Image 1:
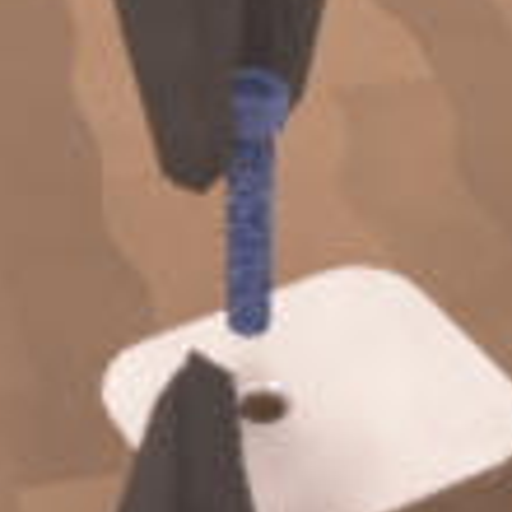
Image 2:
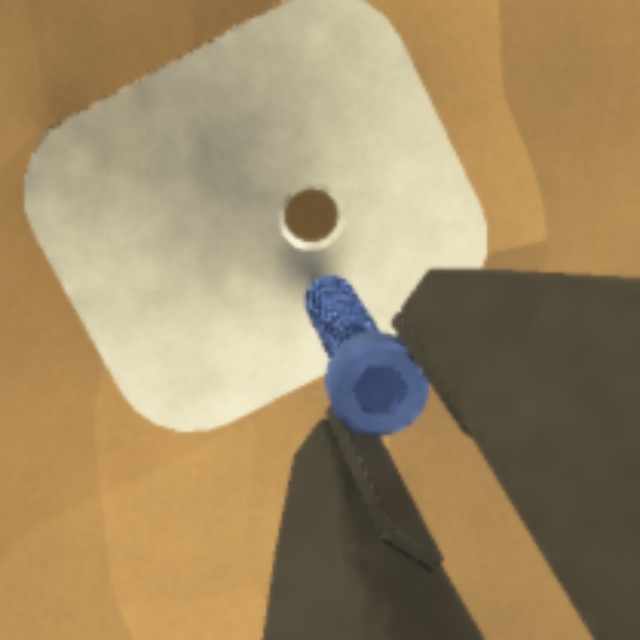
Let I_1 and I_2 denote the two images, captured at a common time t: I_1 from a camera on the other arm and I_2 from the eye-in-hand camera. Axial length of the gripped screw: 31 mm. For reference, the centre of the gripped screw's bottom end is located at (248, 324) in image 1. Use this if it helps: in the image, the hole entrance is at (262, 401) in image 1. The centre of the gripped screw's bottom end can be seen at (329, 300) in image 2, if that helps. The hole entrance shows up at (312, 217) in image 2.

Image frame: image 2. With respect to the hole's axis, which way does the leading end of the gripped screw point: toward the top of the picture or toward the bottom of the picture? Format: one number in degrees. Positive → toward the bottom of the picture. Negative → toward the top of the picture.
0
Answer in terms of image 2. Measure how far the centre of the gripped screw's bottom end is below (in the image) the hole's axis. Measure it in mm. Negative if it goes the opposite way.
7.1
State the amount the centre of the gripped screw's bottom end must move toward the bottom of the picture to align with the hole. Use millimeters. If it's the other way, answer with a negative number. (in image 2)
-7.1
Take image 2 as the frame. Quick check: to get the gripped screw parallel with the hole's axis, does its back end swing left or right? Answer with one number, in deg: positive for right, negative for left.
1
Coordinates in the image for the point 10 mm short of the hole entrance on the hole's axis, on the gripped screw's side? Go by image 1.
(261, 330)
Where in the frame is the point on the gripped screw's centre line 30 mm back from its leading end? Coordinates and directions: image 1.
(249, 94)
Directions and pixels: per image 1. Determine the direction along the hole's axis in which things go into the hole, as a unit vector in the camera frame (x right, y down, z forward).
[0.05, 0.84, 0.54]
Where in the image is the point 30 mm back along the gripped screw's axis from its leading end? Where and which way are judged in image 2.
(378, 388)
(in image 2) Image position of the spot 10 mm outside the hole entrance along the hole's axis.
(328, 237)
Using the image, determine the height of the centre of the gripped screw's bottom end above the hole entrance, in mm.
4.5 mm
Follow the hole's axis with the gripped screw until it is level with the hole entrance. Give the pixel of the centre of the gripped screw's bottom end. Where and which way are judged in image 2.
(322, 289)
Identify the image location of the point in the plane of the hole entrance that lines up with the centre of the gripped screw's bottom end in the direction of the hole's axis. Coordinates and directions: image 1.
(249, 355)
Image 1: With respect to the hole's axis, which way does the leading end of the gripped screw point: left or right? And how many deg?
left, 1°
